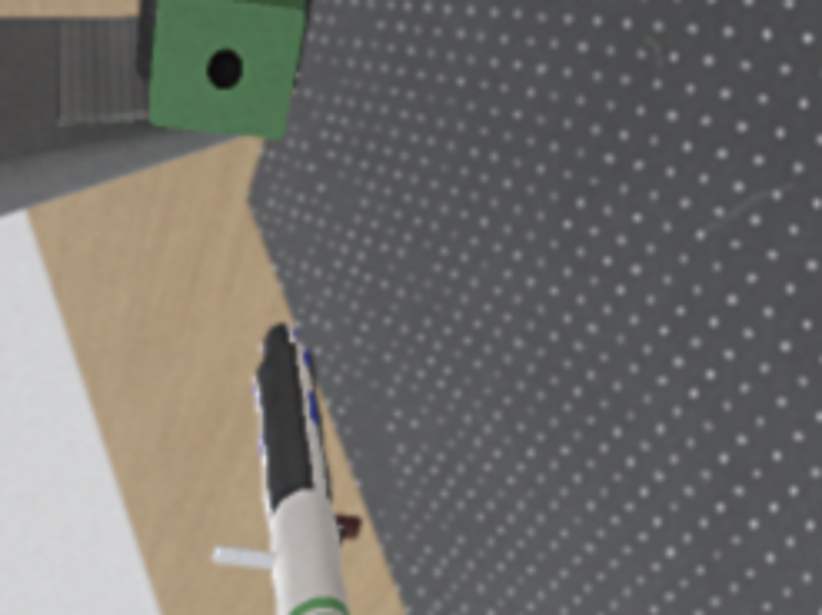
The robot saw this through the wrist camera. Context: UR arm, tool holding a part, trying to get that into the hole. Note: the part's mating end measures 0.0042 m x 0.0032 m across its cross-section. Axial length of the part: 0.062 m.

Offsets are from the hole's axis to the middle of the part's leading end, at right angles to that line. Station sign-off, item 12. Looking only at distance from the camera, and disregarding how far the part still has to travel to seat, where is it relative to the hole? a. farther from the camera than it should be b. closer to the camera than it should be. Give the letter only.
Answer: a

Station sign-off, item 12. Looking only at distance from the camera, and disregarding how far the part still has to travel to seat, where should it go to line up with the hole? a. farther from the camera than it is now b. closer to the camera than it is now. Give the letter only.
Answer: b

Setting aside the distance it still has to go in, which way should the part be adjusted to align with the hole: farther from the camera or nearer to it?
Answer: Nearer

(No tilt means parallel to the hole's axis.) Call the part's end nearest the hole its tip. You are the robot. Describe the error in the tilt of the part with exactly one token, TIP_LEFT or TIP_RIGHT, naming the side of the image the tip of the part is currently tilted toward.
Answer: TIP_LEFT

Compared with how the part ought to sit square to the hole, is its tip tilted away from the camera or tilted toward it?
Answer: Away from the camera

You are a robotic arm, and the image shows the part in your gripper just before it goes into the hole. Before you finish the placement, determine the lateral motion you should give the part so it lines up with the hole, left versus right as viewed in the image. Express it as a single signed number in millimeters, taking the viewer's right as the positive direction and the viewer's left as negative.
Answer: -4 mm

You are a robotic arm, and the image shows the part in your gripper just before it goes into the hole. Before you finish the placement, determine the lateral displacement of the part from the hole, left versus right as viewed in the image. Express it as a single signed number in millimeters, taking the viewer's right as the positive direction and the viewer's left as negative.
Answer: +4 mm

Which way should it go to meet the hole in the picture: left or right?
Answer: Left
